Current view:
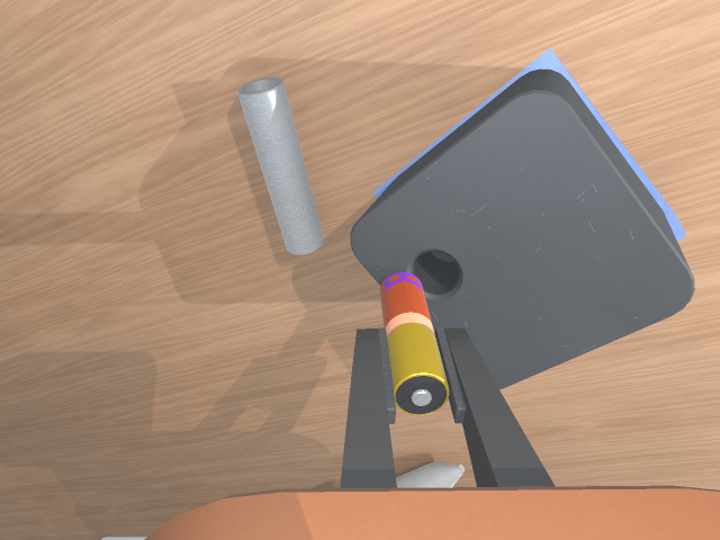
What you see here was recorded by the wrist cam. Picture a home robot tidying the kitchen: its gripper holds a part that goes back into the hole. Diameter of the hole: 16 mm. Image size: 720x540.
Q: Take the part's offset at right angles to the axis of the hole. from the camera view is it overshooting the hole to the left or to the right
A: to the left
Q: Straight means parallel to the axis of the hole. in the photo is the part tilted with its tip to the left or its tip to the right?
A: left
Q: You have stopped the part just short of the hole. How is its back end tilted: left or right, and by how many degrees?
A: Right, 20.1°
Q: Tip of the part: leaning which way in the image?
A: Left
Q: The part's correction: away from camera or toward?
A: Toward the camera.
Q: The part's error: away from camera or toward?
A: Away from the camera.
